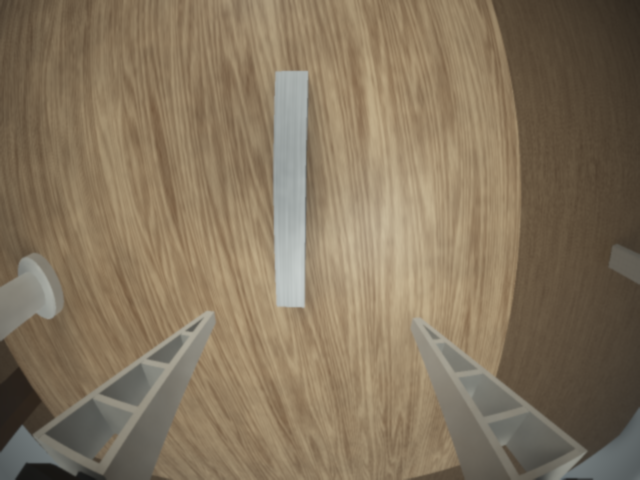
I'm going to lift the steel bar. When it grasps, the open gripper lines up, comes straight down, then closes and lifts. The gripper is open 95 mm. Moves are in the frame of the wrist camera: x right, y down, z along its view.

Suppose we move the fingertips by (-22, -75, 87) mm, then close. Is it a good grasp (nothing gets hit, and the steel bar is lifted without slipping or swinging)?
Yes

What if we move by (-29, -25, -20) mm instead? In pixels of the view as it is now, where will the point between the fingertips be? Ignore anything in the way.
(238, 274)

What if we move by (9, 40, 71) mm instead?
(327, 347)

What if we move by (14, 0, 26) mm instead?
(339, 309)

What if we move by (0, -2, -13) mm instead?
(312, 327)
